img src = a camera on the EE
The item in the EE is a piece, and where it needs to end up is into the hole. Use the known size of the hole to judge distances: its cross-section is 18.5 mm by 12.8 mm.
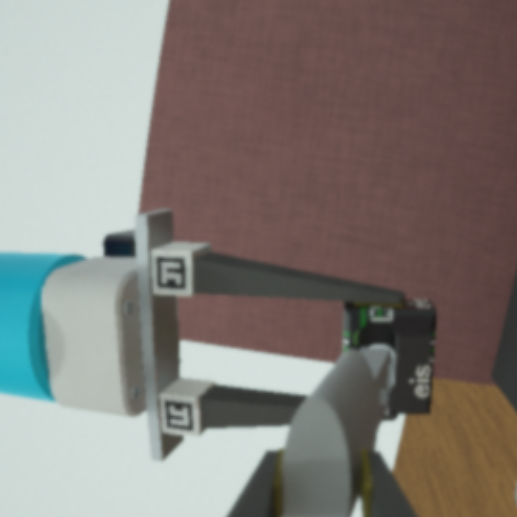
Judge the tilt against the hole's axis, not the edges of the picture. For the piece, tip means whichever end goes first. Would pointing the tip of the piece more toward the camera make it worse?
No

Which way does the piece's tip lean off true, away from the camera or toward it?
Away

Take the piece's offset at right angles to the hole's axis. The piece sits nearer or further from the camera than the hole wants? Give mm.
Further, 2.3 mm.

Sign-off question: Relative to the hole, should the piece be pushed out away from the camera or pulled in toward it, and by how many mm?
In toward the camera, 2.3 mm

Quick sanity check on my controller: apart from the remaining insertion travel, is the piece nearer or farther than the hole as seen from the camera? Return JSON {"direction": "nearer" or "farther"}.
{"direction": "farther"}

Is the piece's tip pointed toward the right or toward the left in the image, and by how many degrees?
Toward the right, 10°

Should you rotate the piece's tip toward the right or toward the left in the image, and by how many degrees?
Toward the left, 10°

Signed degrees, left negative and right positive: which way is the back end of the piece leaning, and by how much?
-10°
